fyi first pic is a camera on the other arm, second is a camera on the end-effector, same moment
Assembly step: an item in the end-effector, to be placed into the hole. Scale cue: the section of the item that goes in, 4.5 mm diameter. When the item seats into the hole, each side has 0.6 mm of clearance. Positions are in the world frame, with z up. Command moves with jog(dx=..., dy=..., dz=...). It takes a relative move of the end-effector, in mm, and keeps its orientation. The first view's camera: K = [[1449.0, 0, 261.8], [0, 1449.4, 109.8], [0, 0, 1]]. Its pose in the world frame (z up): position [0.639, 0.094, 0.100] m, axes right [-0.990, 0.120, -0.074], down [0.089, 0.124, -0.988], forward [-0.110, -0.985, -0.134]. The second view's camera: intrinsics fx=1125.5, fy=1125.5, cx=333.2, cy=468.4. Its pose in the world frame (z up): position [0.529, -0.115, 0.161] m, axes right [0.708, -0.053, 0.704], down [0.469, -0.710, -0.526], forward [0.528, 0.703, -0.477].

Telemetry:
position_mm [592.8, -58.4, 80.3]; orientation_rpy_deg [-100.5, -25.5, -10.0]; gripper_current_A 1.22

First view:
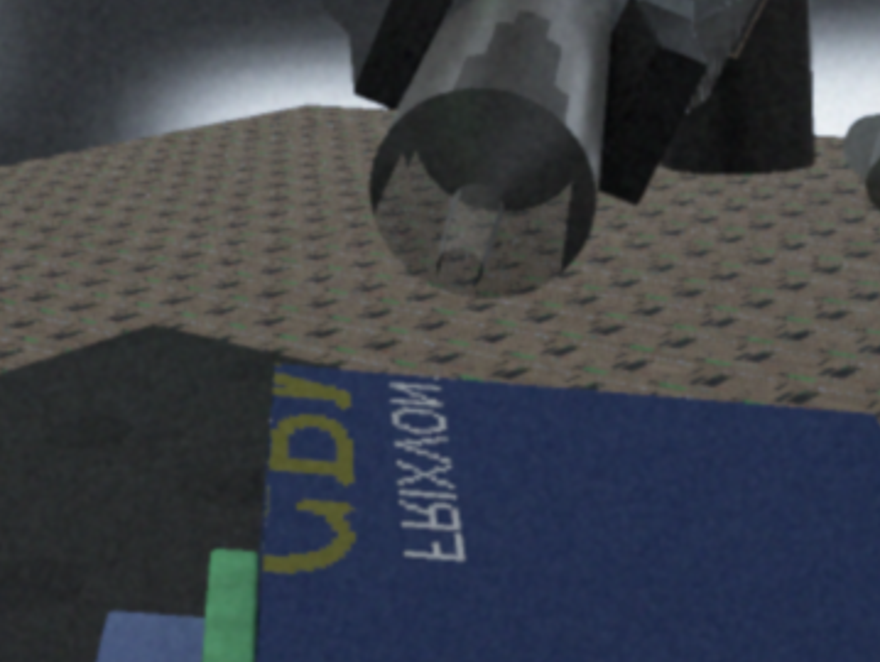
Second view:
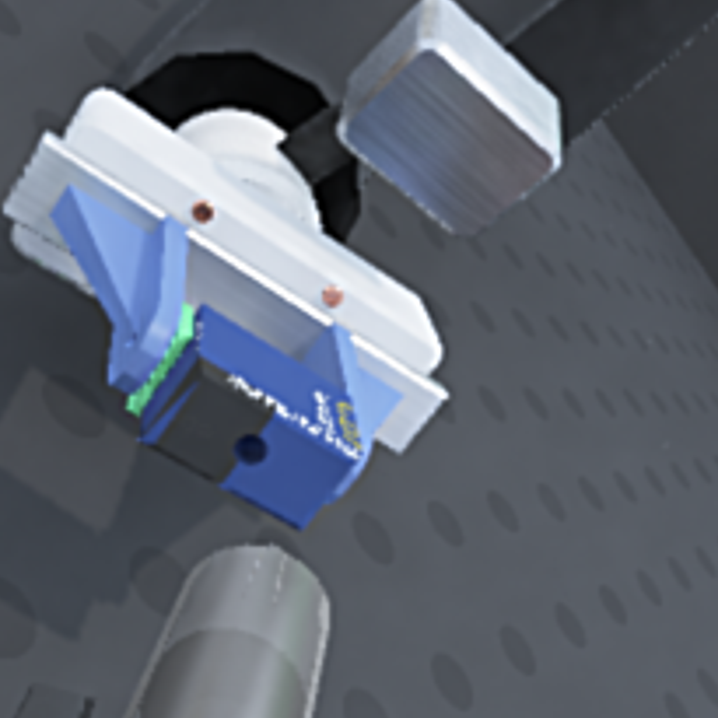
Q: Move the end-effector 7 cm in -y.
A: jog(dx=0.0, dy=-70.0, dz=0.0)
